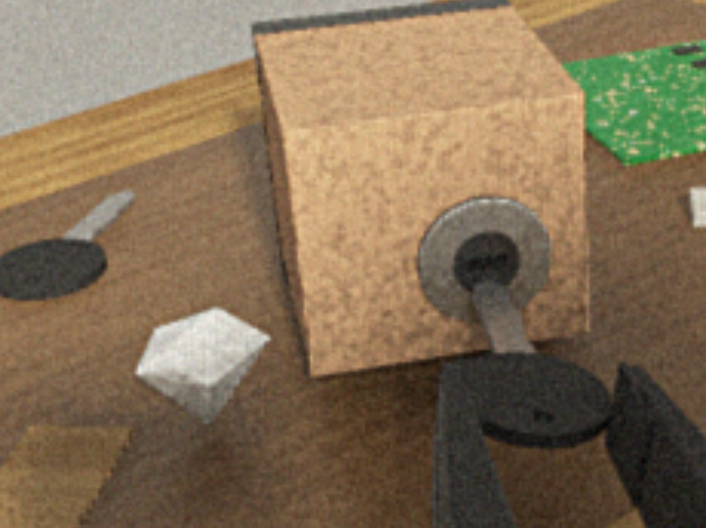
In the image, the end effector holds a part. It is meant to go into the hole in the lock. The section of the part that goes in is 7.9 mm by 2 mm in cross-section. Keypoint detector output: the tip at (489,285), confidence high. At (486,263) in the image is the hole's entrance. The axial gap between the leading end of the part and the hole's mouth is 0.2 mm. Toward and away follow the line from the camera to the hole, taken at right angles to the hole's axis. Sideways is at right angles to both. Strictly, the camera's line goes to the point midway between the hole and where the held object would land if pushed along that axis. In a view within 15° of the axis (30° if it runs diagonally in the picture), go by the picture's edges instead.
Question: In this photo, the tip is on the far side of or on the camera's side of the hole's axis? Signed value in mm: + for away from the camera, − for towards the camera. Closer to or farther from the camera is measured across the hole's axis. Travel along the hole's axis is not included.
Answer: 4.7

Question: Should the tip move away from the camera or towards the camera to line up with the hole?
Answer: Towards

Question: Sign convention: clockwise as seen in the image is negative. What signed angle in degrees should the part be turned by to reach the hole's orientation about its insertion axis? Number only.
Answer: 10

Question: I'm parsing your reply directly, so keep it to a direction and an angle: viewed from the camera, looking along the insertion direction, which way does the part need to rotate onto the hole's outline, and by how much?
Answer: counterclockwise 10°

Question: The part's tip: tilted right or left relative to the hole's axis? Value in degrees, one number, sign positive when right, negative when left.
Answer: 3

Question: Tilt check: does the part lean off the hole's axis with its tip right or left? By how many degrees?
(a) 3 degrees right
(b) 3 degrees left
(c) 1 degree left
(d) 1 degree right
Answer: a
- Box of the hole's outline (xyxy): [464, 253, 508, 272]
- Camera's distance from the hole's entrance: 29.4 cm
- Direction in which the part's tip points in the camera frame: [-0.20, -0.43, 0.88]
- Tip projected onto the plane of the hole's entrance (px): (489,284)
